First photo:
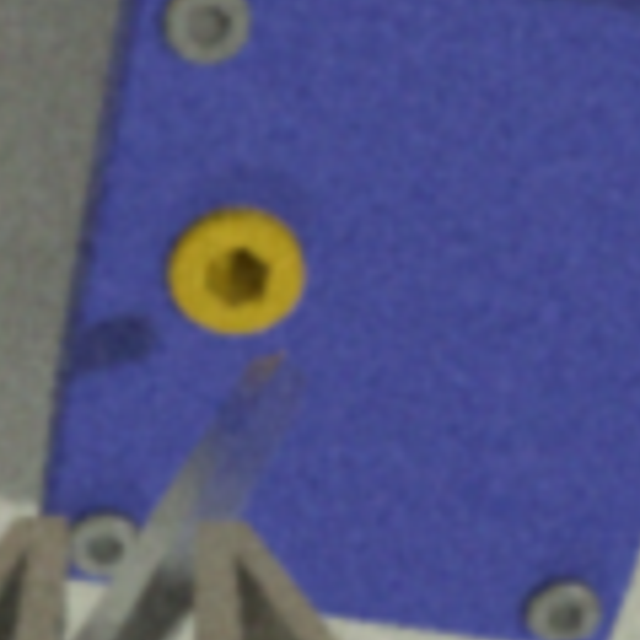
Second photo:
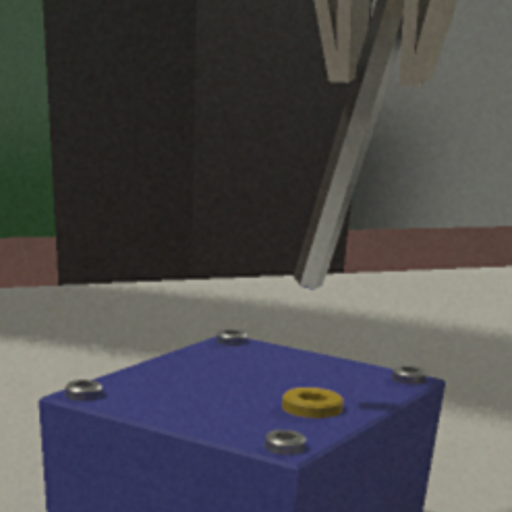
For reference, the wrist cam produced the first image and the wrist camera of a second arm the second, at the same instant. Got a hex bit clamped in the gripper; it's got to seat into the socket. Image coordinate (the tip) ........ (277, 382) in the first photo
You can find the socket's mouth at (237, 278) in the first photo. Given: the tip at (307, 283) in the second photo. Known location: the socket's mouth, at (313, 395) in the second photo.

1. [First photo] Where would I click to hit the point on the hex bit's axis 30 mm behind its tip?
(152, 595)
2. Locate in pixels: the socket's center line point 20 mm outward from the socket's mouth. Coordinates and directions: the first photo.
(245, 419)
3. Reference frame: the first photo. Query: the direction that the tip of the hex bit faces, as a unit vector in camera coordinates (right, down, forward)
[0.29, -0.32, 0.90]
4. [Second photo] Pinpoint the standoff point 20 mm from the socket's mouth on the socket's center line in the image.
(325, 267)
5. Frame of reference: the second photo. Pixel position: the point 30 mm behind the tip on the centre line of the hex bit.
(374, 67)
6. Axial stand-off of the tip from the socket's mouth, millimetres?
17.7 mm
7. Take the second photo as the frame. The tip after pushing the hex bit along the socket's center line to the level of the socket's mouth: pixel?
(297, 396)
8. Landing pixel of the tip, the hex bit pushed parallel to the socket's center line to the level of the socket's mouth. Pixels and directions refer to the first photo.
(266, 260)
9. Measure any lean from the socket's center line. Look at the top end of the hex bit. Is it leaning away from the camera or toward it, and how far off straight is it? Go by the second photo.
Toward the camera, 12 degrees
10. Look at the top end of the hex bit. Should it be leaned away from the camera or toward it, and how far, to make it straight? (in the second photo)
Away from the camera, 12 degrees
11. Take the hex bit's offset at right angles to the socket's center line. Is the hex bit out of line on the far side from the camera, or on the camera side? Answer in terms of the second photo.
On the camera side, 0.9 mm.
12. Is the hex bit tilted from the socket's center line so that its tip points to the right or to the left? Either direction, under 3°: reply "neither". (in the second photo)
Left
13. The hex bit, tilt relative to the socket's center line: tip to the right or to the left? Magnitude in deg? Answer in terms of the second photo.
Left, 13°
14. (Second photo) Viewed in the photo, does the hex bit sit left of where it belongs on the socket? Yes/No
Yes
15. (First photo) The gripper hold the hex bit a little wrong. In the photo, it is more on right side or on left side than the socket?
Right side
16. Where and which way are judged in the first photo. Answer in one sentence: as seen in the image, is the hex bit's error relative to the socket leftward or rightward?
Its error is rightward.
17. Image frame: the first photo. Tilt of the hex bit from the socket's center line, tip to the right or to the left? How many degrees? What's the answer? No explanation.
Right, 15°
